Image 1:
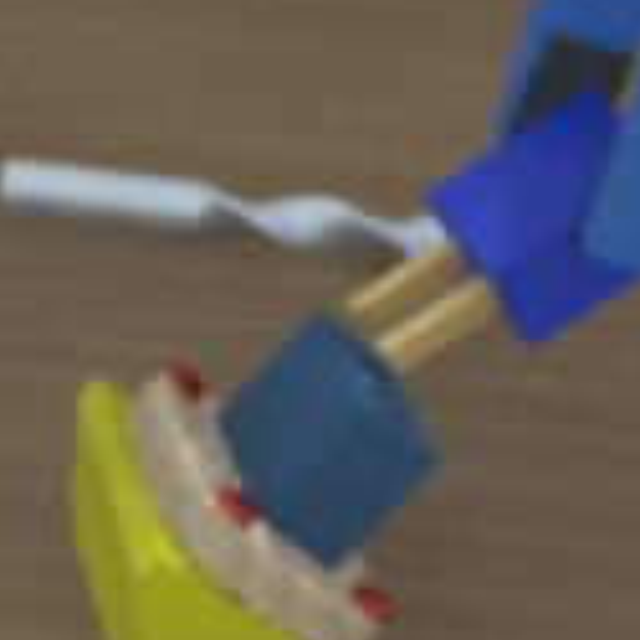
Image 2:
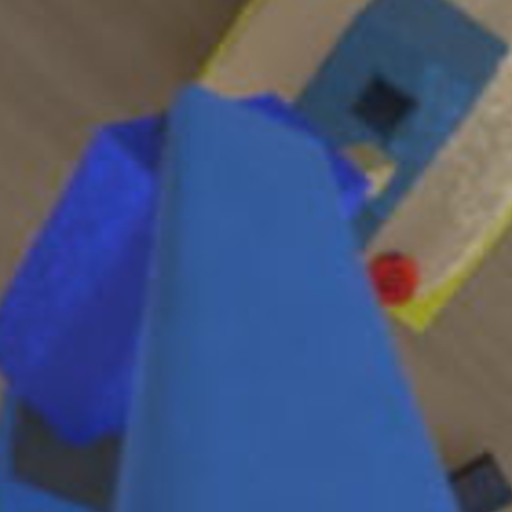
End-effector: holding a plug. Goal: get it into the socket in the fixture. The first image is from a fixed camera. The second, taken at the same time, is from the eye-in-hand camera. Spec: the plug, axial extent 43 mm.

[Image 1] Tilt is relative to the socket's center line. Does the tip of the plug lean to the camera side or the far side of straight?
It leans to the camera side, by 13.7°.
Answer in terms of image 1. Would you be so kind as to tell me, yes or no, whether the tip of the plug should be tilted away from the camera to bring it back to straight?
Yes
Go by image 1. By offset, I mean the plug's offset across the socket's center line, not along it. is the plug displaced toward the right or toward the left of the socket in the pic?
toward the left
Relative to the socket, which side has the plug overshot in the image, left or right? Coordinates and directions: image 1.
Left
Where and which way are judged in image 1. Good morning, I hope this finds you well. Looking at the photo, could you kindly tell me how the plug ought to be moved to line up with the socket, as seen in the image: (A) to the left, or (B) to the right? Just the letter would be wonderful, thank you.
B
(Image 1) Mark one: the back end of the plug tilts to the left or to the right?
right
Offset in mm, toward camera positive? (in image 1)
-1.5 mm
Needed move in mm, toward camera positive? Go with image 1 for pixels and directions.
1.5 mm
